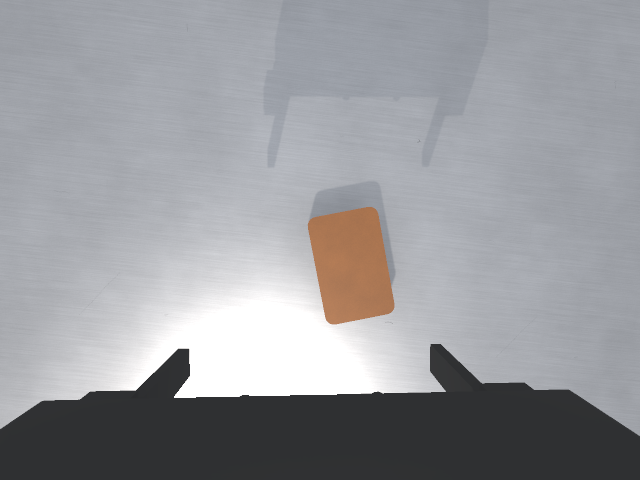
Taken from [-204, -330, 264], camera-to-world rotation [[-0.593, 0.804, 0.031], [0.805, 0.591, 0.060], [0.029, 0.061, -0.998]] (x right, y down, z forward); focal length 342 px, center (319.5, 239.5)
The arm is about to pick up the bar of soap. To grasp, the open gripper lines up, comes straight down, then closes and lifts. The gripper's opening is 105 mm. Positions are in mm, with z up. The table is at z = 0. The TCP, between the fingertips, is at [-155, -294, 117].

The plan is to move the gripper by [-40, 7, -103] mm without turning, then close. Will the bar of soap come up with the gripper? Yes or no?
Yes

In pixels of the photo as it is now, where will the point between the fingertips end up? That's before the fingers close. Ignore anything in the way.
[350, 263]
